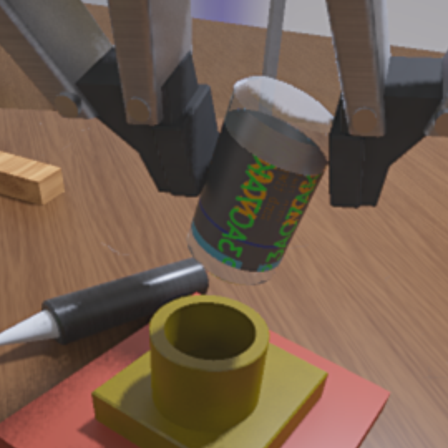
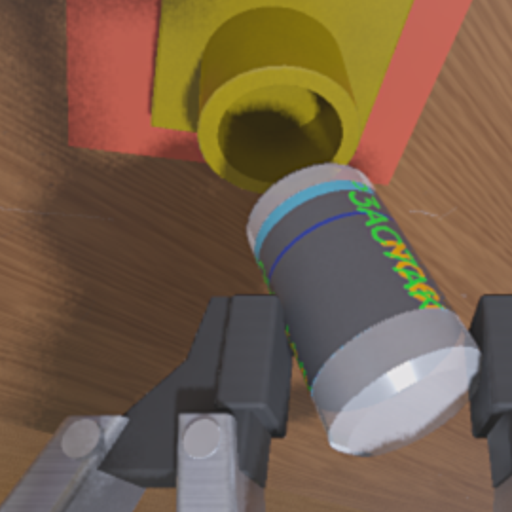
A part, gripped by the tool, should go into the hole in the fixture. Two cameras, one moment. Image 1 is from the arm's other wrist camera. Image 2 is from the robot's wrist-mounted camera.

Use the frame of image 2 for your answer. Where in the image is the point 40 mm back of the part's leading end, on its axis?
(405, 393)
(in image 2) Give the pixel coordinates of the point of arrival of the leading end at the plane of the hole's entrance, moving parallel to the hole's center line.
(297, 129)
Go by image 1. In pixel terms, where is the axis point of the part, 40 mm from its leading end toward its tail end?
(286, 118)
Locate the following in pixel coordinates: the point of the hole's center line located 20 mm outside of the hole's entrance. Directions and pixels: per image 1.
(214, 273)
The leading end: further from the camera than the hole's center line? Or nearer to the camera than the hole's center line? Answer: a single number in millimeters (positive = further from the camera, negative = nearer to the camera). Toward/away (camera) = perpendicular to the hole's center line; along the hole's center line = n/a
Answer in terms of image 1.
0.7
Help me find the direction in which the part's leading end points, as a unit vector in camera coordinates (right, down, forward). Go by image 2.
[-0.43, -0.64, 0.63]
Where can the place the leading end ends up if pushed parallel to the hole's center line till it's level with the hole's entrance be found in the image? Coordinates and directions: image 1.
(224, 329)
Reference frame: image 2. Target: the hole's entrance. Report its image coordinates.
(281, 137)
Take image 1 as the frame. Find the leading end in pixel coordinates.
(230, 258)
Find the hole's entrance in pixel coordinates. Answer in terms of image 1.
(211, 329)
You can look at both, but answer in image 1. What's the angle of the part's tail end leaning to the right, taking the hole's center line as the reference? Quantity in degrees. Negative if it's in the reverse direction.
13.4
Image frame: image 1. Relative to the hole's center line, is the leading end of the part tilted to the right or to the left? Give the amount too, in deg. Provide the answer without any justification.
Left, 13.4°
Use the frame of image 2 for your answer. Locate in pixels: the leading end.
(309, 209)
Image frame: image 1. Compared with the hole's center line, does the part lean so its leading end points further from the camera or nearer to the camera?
Further
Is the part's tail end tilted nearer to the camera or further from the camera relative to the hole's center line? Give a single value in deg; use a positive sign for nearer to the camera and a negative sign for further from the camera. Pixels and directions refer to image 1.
5.1
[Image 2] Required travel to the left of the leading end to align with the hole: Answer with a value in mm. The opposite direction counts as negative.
3.6
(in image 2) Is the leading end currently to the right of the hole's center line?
Yes
